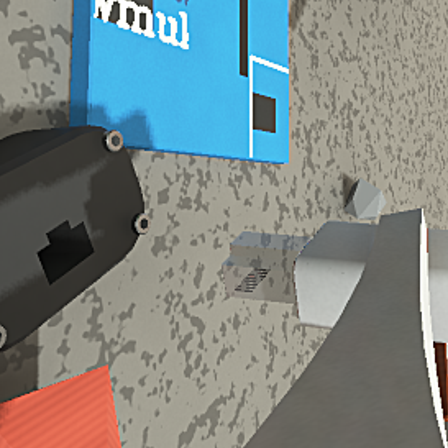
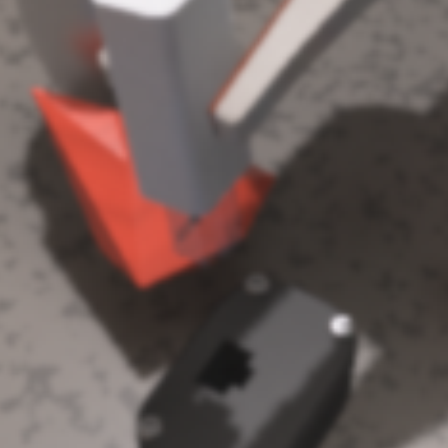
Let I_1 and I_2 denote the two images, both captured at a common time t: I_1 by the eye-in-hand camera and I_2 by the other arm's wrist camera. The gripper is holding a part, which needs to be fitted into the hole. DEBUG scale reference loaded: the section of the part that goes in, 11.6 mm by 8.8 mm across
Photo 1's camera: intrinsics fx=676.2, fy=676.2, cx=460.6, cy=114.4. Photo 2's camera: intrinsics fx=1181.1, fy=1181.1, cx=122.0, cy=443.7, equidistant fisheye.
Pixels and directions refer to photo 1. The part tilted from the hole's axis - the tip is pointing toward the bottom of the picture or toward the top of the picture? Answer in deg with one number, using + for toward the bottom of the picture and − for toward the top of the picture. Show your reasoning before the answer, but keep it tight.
Tip at (239, 263)
30 mm back along its center line: (392, 278)
If it were straight, that would be at (390, 259)
The difference has a component of 19.4 px toward the bottom of the picture
At about 5.79 px/mm, that's 19.4 / 5.79 = 3.4 mm
Its tail end leans asin(3.4 / 30) = 7° that way, so its tip points toward the top of the picture
So: -7

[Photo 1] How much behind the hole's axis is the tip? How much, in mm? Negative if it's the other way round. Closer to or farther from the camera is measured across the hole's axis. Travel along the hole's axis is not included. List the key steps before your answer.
Photo 1: tip at (239, 263), hole at (67, 252)
Photo 2: tip at (207, 238), hole at (224, 367)
Let g be the gap along the axis, d the offset away from photo 1's camera, and s the offset downward in photo 1
s ≈ 3.1 mm
In photo 1 it looks 28.1 mm out along the axis: 0.71 g + 0.7 d - 0.01 s = 28.1
In photo 2 it looks 22.6 mm out along the axis: 0.55 g - 0.39 d + 0.74 s = 22.6
Solving: g = 38.0 mm, d = 1.6 mm
So: 1.6

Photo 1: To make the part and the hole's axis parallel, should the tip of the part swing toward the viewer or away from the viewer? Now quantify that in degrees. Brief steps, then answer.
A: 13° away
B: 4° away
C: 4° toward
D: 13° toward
Tip at (239, 263)
30 mm back along its center line: (392, 278)
If it were straight, that would be at (390, 259)
The difference has a component of 3.8 px away from the viewer
At about 2.02 px/mm, that's 3.8 / 2.02 = 1.9 mm
Its tail end leans asin(1.9 / 30) = 4° that way, so its tip points toward the viewer
So: B

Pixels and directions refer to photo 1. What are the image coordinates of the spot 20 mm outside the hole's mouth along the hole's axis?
(152, 249)

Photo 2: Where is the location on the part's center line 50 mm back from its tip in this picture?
(163, 6)

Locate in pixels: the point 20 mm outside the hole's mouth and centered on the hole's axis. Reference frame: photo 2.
(224, 308)

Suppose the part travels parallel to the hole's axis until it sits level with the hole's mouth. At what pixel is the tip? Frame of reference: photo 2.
(210, 359)

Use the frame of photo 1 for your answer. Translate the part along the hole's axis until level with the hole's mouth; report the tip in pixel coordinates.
(71, 268)

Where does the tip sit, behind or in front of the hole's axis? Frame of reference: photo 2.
Behind

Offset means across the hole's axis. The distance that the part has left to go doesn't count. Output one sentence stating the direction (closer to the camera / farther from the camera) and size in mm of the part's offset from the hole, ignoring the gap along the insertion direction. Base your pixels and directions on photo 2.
The part is 2.1 mm farther from the camera.
